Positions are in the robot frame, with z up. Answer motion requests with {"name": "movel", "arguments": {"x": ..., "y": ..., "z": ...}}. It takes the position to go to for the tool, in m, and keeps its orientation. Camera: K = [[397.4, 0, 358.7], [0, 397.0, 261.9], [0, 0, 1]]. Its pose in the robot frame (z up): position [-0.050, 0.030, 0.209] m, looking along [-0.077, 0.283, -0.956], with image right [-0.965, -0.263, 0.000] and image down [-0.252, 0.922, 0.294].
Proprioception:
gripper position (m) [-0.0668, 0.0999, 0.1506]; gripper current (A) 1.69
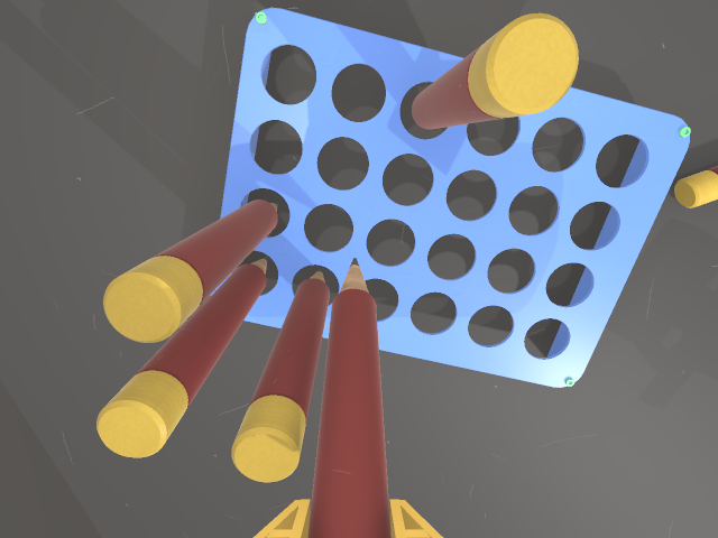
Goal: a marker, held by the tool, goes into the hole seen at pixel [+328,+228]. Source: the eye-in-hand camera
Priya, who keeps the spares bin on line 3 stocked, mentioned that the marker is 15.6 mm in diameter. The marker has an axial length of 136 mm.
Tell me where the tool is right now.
[-0.0668, 0.0999, 0.1506]
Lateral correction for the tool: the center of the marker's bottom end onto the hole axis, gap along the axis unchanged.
{"name": "movel", "arguments": {"x": -0.0523, "y": 0.0945, "z": 0.1506}}
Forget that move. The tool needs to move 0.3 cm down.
{"name": "movel", "arguments": {"x": -0.0668, "y": 0.0999, "z": 0.1476}}
